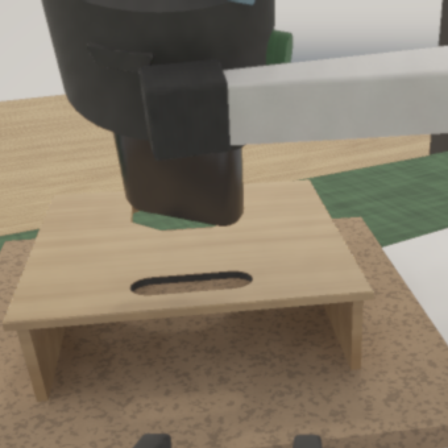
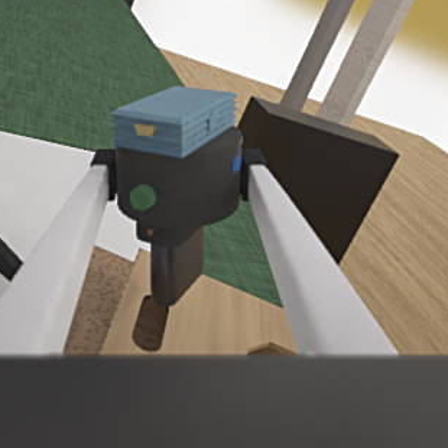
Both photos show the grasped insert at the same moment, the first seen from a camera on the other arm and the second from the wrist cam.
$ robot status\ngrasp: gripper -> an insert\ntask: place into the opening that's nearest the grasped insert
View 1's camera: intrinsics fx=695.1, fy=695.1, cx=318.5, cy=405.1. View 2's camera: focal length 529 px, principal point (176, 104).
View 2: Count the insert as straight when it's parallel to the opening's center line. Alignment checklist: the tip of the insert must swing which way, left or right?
left

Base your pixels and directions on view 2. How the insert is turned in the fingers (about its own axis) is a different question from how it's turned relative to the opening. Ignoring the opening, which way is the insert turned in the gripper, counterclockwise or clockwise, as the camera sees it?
It's turned clockwise in the gripper.

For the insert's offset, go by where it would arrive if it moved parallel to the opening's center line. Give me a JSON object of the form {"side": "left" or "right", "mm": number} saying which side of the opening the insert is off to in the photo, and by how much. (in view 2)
{"side": "right", "mm": 3.6}

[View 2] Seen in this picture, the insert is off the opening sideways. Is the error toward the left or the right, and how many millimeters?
Toward the right, 3.6 mm

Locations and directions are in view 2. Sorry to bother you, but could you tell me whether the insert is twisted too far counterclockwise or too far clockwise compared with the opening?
Clockwise

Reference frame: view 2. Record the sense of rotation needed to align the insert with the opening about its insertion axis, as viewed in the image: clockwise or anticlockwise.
anticlockwise

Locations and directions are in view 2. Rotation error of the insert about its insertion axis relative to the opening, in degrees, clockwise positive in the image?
+21
